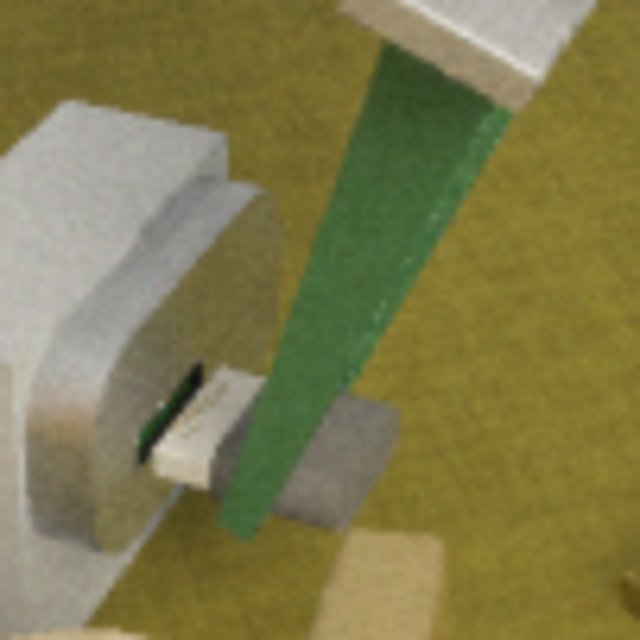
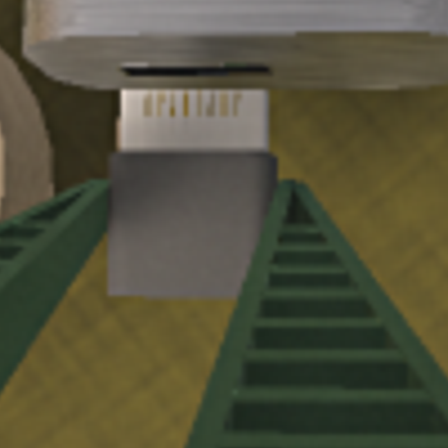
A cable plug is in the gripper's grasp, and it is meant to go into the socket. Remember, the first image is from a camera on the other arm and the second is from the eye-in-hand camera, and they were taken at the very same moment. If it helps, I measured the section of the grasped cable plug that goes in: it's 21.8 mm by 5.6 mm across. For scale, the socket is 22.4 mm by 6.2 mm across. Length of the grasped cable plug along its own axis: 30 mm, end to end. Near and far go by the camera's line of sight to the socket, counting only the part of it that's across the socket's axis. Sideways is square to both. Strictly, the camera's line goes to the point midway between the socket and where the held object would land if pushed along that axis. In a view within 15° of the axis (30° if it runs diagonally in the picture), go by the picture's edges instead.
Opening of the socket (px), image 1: (169, 414)
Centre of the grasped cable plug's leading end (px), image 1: (188, 419)
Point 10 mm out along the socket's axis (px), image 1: (227, 429)
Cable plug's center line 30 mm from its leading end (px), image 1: (368, 468)
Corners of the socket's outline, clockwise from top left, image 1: (201, 357), (202, 389), (135, 475), (134, 441)
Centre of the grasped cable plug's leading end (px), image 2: (195, 92)
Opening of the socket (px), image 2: (196, 70)
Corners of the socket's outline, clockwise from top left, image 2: (118, 66), (269, 65), (273, 74), (127, 75)
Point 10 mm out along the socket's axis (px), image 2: (195, 137)
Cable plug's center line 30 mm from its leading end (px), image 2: (191, 295)
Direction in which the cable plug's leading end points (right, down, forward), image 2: [0.01, -0.98, 0.19]
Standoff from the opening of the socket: 3 mm
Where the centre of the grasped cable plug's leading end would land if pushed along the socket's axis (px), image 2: (196, 70)
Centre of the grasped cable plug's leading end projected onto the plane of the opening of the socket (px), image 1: (169, 414)
